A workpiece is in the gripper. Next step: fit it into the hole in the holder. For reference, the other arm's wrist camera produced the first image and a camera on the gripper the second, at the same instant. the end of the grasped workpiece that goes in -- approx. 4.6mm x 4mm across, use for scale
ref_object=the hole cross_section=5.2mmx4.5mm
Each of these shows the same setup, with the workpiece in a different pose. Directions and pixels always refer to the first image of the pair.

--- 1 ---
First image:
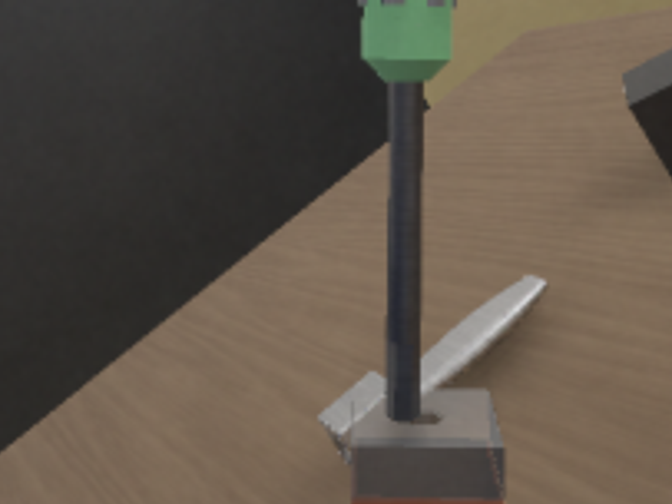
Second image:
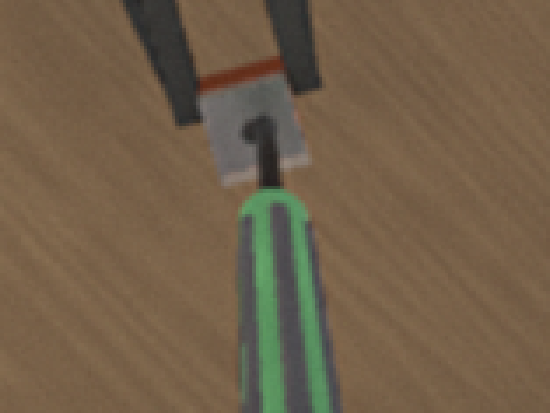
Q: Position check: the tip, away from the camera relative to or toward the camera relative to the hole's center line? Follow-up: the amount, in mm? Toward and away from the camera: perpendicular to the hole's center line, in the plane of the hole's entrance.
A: Toward, 1 mm
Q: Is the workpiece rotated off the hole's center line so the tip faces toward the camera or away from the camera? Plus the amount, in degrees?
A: Toward, 5 degrees
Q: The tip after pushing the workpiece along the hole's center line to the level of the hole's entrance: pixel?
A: x=402, y=420
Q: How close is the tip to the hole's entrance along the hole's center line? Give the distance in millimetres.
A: 0 mm

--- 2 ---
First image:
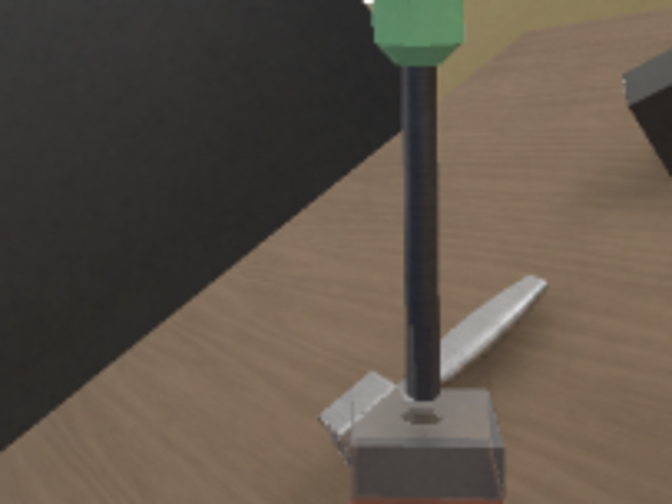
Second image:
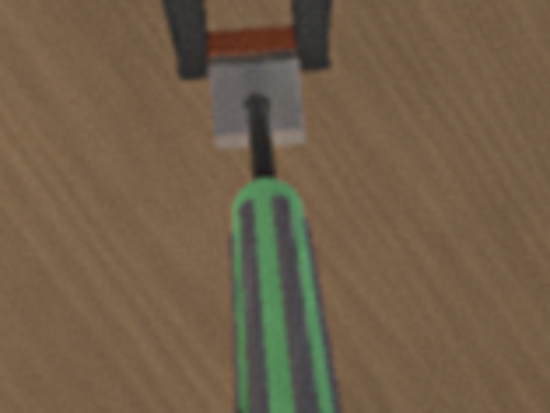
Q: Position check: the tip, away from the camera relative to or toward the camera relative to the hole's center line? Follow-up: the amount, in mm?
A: 0 mm
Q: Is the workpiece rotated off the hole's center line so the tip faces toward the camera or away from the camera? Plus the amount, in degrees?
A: 0 degrees
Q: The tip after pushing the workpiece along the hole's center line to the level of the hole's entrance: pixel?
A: x=423, y=417
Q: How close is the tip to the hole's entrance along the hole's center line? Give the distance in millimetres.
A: 3 mm

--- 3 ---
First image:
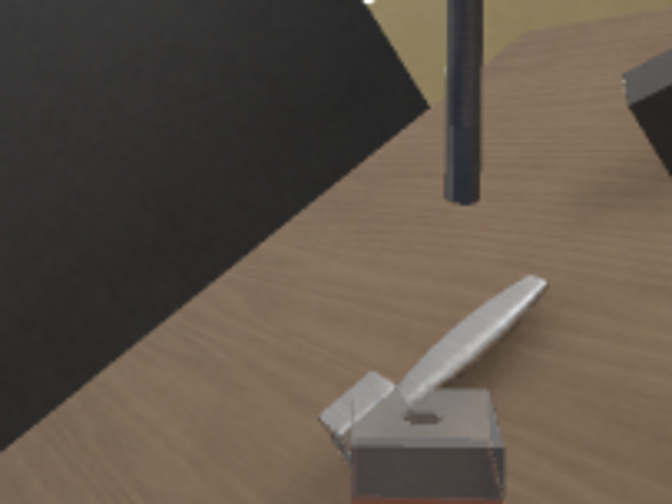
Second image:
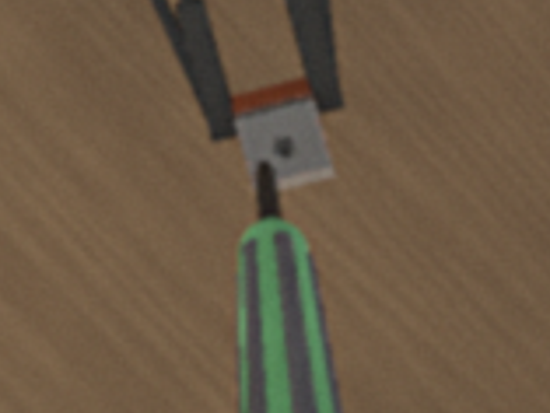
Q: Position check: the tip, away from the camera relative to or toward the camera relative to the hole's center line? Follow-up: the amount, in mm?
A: Toward, 5 mm
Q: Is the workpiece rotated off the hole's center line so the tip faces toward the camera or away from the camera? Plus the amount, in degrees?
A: 0 degrees
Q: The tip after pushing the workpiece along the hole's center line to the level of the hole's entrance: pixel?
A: x=464, y=434
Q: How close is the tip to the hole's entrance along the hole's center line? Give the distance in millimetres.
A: 30 mm

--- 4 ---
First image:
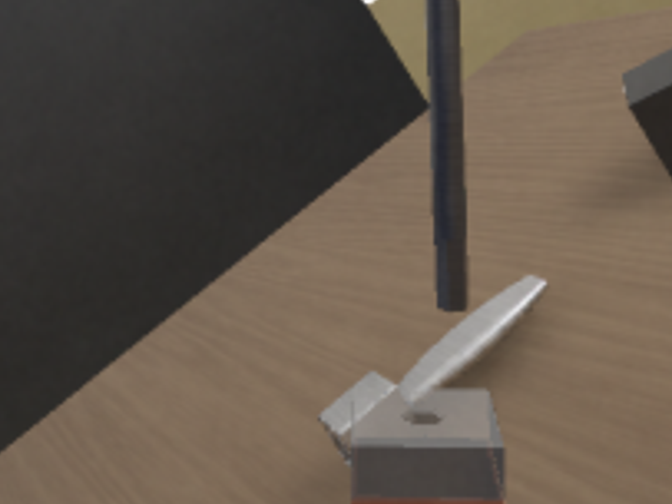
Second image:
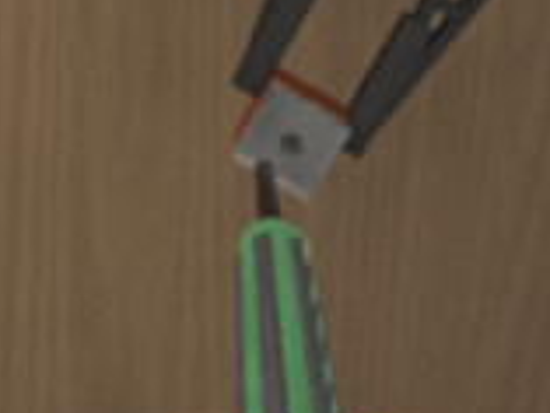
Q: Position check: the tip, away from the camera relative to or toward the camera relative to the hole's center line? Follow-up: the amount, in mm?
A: Away, 4 mm
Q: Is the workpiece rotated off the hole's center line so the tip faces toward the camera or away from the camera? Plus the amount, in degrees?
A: Away, 2 degrees
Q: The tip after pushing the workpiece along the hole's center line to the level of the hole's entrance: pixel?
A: x=454, y=404
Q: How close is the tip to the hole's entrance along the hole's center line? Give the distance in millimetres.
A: 13 mm
